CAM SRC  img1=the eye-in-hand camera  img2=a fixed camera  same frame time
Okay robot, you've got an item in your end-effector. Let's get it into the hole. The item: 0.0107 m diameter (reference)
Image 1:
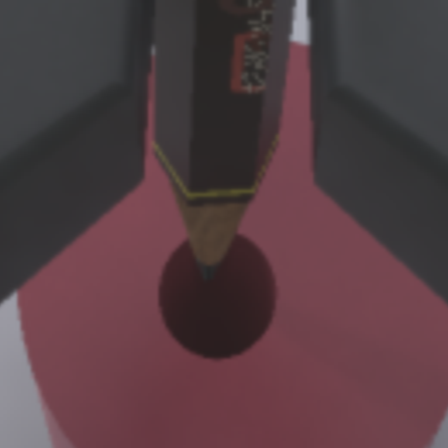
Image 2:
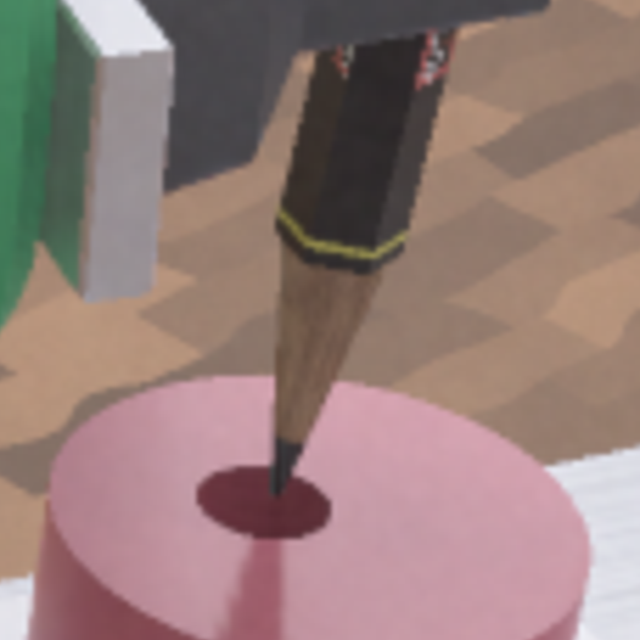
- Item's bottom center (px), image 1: [207, 275]
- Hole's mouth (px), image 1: [217, 292]
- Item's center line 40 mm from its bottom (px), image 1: [222, 52]
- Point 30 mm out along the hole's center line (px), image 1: [223, 158]
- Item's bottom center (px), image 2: [276, 493]
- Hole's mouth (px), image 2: [264, 502]
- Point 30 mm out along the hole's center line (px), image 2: [316, 195]
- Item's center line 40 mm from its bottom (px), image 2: [377, 82]
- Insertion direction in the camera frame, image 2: [-0.04, 0.83, 0.56]
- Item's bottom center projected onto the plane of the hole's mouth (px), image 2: [275, 495]
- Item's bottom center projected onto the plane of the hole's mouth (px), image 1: [207, 275]

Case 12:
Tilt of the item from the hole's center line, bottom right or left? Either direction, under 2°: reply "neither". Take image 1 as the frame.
neither

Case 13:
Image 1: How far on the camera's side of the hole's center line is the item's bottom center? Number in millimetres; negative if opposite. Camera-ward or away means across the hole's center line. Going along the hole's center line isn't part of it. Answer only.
-1

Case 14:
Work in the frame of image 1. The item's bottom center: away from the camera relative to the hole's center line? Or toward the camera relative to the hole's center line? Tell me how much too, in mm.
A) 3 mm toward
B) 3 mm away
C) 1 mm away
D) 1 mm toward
C

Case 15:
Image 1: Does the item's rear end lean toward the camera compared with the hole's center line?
No

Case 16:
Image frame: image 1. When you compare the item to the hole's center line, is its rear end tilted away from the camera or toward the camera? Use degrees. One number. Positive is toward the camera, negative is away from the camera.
-3
